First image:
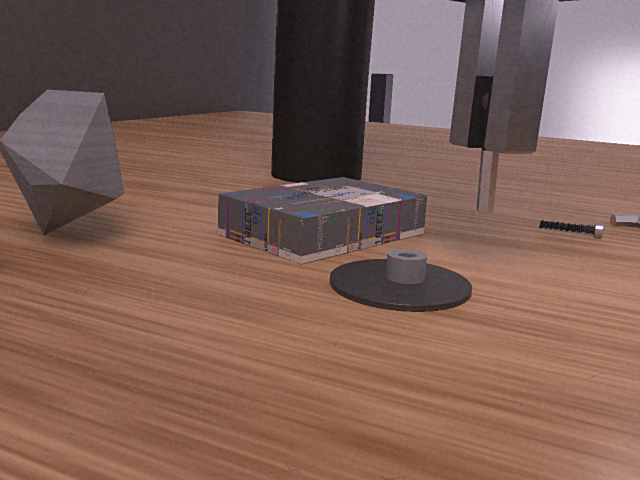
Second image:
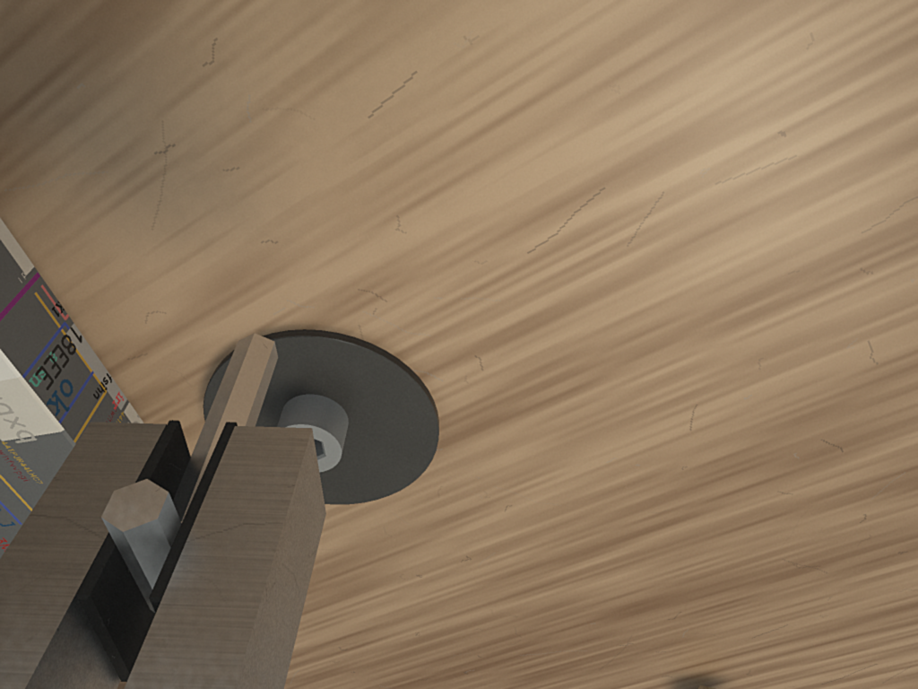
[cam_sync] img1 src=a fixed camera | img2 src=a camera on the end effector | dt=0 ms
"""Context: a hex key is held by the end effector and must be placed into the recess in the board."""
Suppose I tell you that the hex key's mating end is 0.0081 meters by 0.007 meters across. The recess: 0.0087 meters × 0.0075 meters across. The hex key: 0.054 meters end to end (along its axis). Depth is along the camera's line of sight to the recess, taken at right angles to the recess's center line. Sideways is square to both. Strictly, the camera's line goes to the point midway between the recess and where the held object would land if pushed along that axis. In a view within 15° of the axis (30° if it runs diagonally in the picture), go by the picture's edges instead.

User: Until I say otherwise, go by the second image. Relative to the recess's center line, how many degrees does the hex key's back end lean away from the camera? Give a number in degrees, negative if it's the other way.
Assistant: 2
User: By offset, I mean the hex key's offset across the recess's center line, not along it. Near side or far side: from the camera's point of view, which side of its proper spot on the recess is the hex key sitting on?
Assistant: Near side
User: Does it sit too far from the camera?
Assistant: No.
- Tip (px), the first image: (484, 211)
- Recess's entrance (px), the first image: (407, 254)
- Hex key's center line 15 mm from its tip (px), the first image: (487, 179)
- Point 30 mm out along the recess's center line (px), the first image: (412, 186)
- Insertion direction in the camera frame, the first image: [-0.05, 0.96, 0.26]
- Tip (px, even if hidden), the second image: (258, 347)
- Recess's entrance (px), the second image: (306, 449)
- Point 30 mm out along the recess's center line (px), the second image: (278, 551)
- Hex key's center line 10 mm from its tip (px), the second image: (245, 383)
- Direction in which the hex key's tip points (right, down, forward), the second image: [0.03, -0.65, 0.76]
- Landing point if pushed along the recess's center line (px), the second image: (277, 301)
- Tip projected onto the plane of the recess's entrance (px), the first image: (481, 243)
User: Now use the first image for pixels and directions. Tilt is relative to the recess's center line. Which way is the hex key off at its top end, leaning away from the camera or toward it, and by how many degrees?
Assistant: Toward the camera, 2°
